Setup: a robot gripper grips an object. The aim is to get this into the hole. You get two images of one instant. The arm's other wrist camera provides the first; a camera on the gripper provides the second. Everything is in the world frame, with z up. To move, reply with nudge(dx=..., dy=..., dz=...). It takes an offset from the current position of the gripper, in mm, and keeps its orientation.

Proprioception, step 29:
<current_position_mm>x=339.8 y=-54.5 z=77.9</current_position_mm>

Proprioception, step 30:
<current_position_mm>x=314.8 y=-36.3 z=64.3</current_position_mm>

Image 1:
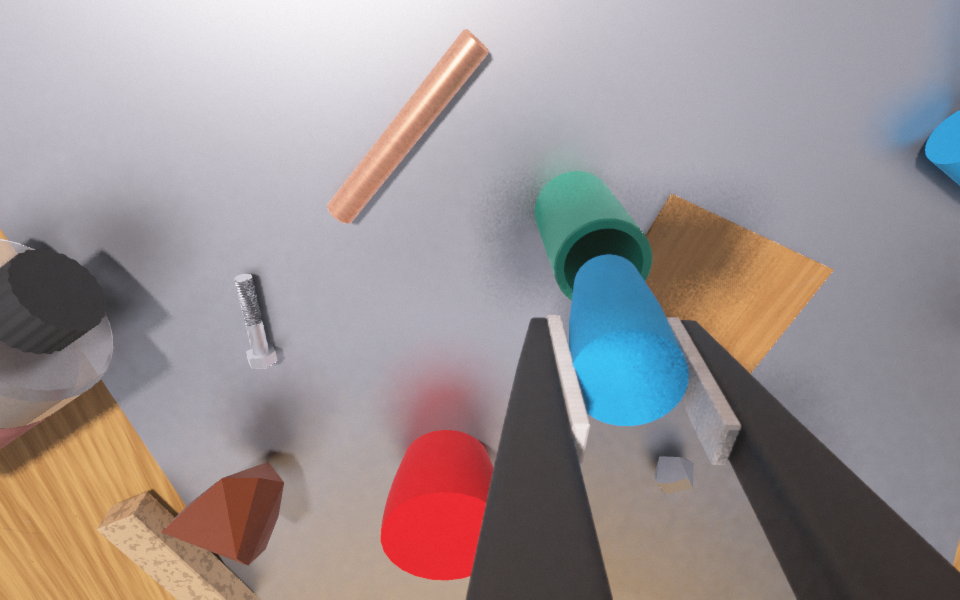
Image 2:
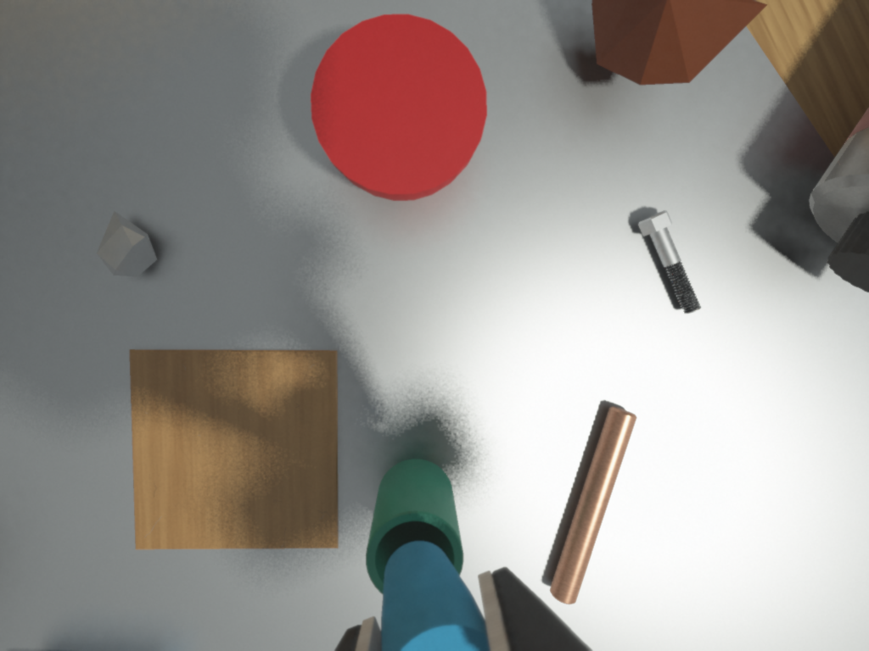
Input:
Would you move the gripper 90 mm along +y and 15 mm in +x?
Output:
nudge(dx=15.0, dy=90.0, dz=0.0)

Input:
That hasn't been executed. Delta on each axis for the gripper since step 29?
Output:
x=-25.0 y=18.2 z=-13.6

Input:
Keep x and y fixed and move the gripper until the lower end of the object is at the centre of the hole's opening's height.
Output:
nudge(dx=0.0, dy=0.0, dz=-8.1)
